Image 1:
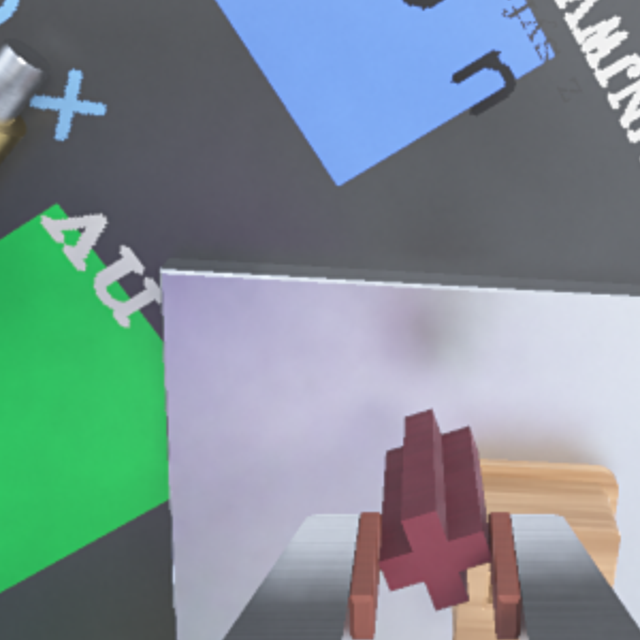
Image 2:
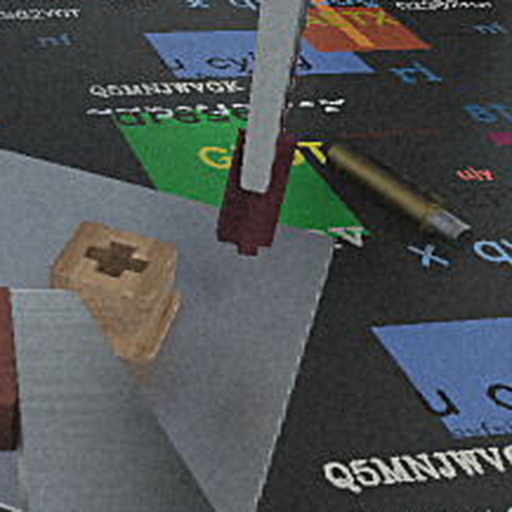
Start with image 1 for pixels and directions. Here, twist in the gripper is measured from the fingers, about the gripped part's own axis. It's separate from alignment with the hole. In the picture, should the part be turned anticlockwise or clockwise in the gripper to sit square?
clockwise

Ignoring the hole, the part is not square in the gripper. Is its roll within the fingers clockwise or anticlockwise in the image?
Anticlockwise

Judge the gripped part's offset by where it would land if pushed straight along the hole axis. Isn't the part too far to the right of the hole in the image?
No

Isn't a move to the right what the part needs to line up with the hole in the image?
Yes

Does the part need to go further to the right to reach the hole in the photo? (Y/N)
Y

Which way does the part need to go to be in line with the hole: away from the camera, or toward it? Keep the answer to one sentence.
It needs to go away from the camera.

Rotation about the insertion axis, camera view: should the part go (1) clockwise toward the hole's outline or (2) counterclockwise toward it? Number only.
1

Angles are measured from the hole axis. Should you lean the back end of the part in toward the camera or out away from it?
away

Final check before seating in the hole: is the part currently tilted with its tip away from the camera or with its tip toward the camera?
It is tilted with its tip 3.2° away from the camera.

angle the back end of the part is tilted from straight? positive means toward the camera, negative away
+3.2°
